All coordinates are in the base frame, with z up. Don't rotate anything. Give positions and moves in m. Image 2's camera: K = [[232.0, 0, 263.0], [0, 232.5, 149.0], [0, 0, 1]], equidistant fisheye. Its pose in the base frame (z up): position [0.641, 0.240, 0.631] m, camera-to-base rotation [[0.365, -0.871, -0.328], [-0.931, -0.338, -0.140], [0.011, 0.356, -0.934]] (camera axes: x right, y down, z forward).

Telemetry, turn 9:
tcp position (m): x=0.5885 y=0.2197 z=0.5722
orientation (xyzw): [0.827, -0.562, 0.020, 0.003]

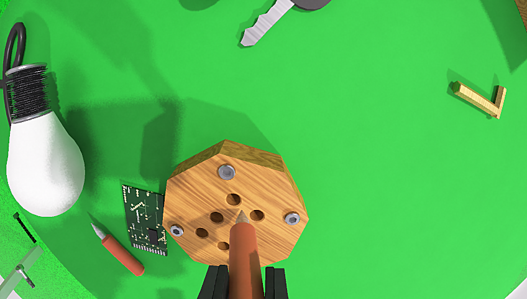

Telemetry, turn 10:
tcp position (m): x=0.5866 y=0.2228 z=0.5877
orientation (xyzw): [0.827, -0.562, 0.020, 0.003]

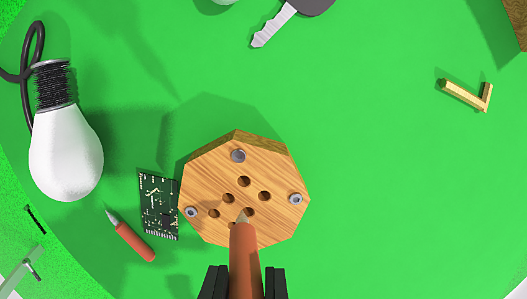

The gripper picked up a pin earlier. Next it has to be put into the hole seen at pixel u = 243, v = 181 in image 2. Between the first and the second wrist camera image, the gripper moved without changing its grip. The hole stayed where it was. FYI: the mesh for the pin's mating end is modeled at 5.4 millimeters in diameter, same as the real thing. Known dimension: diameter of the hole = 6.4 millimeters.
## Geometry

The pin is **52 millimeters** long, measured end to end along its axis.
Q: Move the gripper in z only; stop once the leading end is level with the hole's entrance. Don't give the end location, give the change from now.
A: x=0.0000 y=0.0000 z=-0.0181
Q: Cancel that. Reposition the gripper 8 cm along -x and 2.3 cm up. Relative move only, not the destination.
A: x=-0.0800 y=0.0000 z=0.0230
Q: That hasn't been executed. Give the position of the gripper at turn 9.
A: x=0.5885 y=0.2197 z=0.5722
